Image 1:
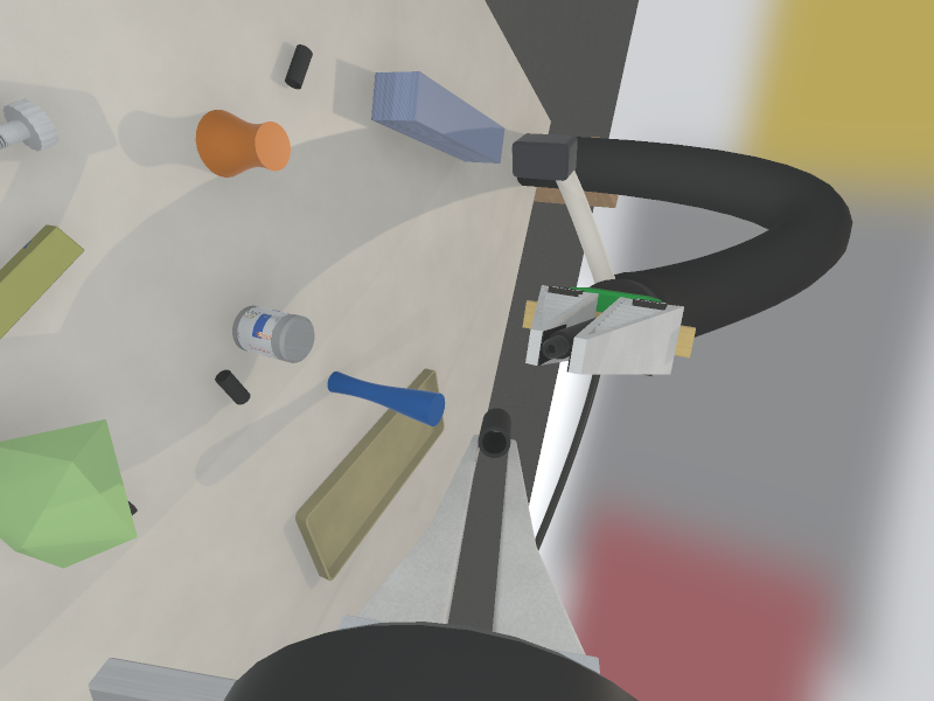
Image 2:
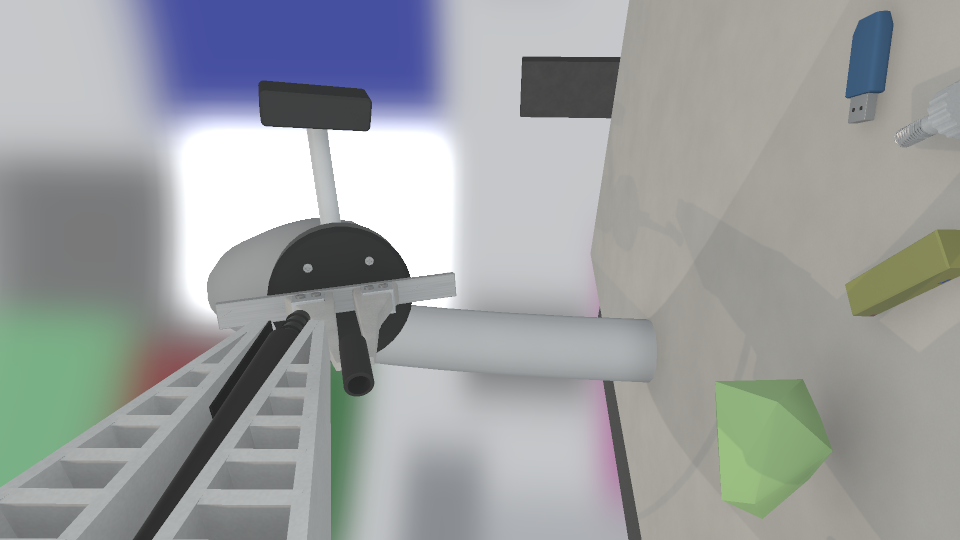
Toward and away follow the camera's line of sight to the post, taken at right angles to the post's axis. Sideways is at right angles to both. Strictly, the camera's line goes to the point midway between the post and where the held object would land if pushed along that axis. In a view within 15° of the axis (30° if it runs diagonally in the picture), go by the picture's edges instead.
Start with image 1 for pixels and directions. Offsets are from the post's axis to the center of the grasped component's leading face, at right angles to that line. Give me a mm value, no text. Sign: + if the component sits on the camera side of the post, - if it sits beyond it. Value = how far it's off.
-31.7
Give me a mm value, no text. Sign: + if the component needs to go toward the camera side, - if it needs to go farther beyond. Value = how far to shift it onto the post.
31.7
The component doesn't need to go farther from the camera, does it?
No, it doesn't.
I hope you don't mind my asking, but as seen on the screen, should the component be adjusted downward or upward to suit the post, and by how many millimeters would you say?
Upward, 12.8 mm
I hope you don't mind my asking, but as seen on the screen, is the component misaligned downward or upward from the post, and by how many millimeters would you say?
Downward, 12.8 mm
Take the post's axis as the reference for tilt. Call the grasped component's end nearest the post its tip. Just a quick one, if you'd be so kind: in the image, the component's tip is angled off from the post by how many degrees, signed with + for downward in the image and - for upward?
-11°
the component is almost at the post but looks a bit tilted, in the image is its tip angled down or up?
its tip is angled up.
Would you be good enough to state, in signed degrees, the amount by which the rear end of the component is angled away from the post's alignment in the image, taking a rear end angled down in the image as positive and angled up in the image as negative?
+11°
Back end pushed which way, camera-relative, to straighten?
Away from the camera.
